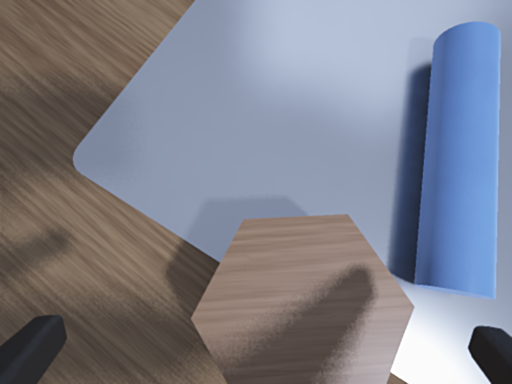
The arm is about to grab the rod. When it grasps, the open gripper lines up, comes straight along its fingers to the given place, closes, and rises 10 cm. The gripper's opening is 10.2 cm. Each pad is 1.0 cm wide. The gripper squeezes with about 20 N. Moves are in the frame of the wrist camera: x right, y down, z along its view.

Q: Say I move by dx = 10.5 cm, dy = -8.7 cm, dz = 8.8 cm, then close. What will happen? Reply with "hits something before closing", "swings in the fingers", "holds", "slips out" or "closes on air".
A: holds
